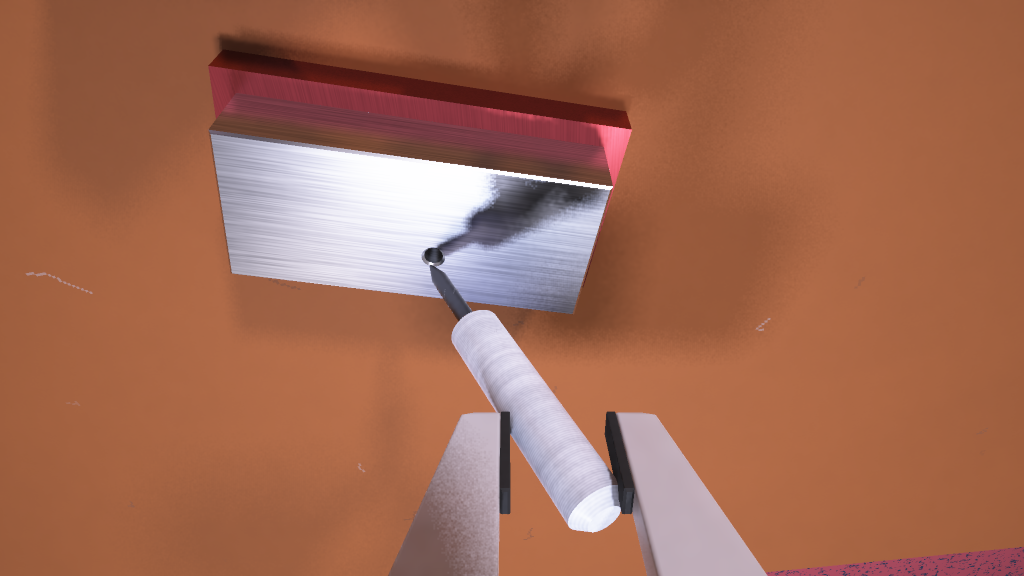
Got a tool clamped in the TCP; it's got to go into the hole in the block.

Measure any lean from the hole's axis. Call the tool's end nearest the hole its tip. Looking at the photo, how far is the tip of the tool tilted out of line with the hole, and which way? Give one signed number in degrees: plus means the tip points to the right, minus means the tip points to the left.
-27°
